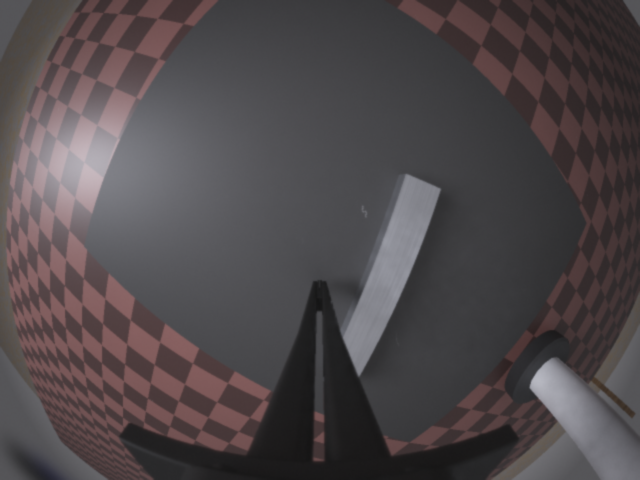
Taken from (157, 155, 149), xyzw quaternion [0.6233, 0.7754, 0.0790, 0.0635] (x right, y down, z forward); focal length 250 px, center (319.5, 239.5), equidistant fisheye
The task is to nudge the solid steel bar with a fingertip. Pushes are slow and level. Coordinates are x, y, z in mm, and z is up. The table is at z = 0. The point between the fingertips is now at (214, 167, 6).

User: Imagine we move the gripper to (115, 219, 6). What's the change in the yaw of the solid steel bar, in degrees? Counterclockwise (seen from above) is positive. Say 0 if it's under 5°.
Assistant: -8

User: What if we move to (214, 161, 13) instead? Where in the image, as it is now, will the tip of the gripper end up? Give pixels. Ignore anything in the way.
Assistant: (309, 289)

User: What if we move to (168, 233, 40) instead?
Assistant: (465, 249)
